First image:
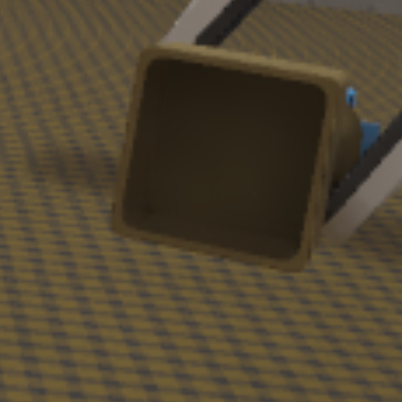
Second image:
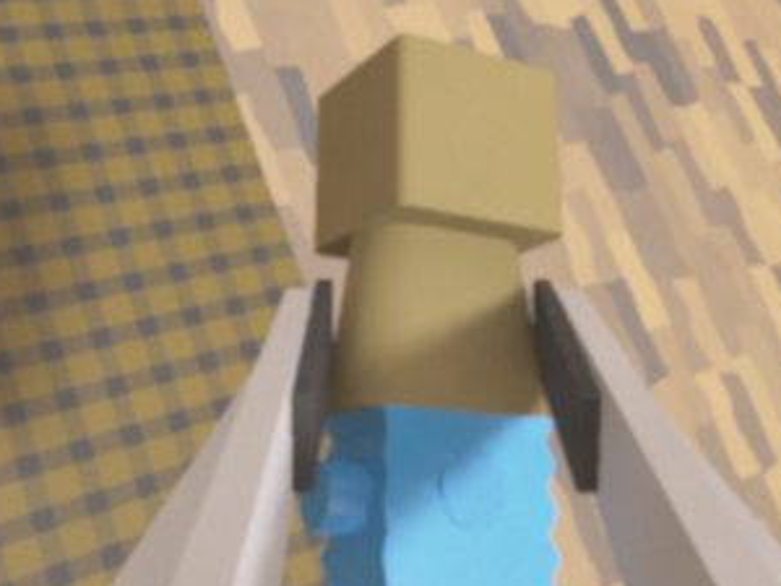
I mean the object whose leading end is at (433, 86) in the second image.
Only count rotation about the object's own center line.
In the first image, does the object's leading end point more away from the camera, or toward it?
toward
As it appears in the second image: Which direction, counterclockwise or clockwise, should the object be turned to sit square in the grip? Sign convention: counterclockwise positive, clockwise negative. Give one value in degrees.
30
